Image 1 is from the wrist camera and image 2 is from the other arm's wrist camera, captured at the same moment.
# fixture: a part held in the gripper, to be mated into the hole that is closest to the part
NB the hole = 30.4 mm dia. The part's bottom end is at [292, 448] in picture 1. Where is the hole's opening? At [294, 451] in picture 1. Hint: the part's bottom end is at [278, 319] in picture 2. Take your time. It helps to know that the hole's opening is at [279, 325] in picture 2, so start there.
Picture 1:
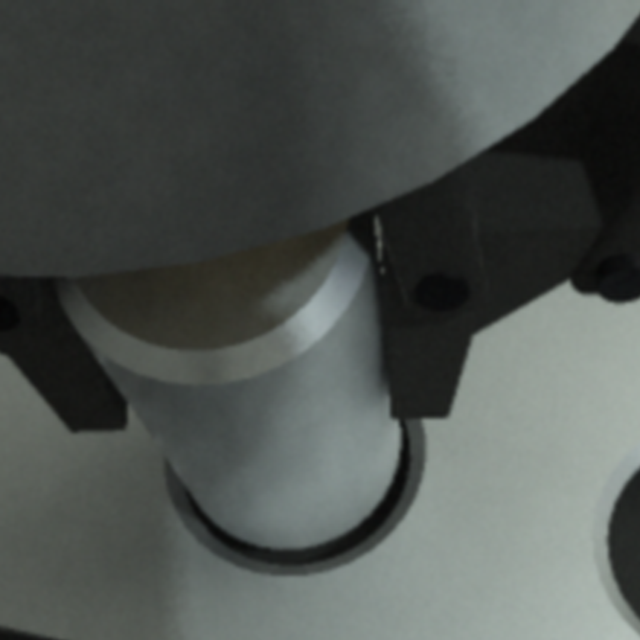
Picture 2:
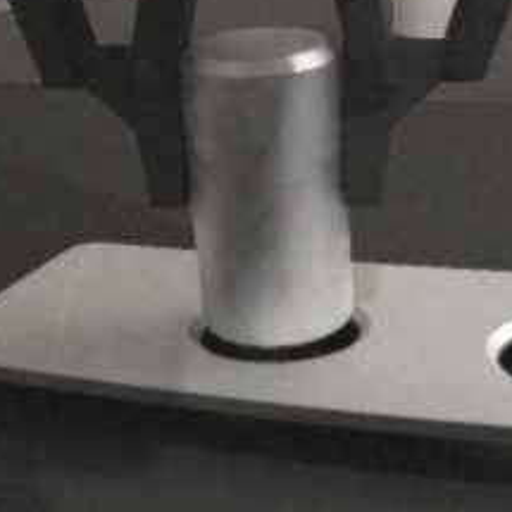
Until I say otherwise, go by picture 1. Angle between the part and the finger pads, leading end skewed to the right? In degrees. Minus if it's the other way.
1
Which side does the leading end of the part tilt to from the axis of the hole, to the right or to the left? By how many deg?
Right, 2°
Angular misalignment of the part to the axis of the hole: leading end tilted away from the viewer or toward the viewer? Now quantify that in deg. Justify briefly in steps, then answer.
If it were straight, the part would be seen about 27° from end-on
It's seen about 22° from end-on
Its top leans 27 - 22 = 5° toward the viewer, so its leading end points away from the viewer
Final answer: Away, 5°
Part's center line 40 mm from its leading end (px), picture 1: [233, 293]
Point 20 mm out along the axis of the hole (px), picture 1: [272, 372]
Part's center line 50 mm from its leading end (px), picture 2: [259, 60]
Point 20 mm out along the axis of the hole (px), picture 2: [274, 224]
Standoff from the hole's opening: 1.2 mm
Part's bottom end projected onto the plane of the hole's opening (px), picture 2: [279, 325]
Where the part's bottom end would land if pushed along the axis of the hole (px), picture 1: [293, 452]
